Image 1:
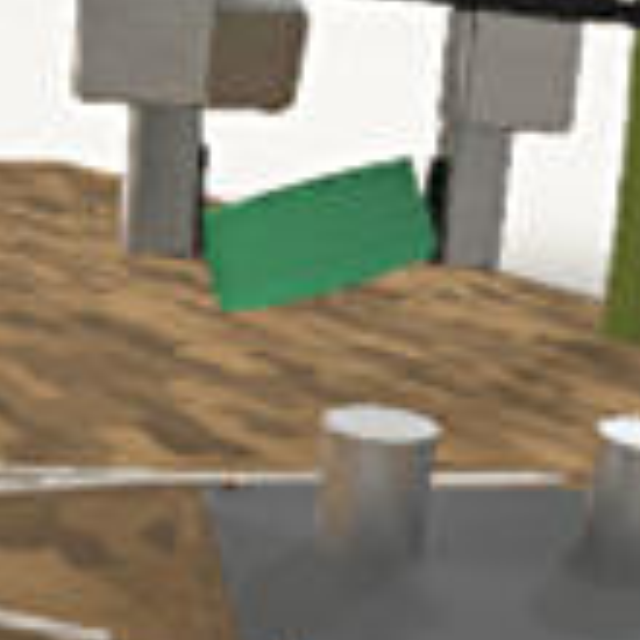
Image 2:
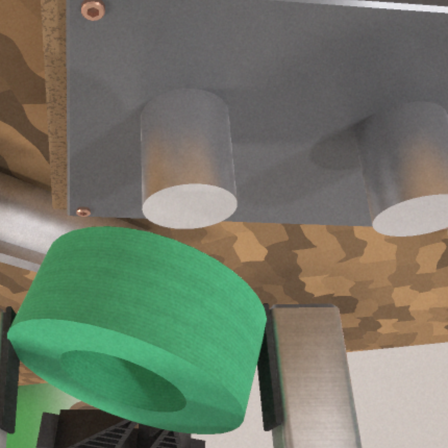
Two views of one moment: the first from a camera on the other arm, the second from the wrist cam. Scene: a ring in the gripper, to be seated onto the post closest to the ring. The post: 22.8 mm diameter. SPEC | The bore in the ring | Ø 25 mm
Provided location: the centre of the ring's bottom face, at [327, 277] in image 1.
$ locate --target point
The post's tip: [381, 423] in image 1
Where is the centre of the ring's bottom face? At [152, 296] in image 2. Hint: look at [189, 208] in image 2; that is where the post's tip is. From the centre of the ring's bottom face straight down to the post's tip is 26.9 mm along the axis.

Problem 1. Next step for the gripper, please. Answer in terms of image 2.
Swing the ring's back end 19 degrees to the right and 10 degrees further from the camera, pivoting on its leading end. Shift the ring 0.0089 m to the right and 0.0137 m further from the camera. Then slide it straight on.
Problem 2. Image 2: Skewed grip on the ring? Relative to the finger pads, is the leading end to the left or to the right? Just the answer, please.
right
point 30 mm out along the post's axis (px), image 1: [396, 276]
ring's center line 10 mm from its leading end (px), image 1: [314, 229]
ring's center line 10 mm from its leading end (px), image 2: [136, 339]
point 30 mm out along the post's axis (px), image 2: [196, 328]
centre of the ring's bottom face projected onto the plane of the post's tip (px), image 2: [149, 180]
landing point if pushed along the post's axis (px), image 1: [316, 404]
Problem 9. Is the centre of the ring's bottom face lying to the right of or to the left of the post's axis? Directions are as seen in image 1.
left
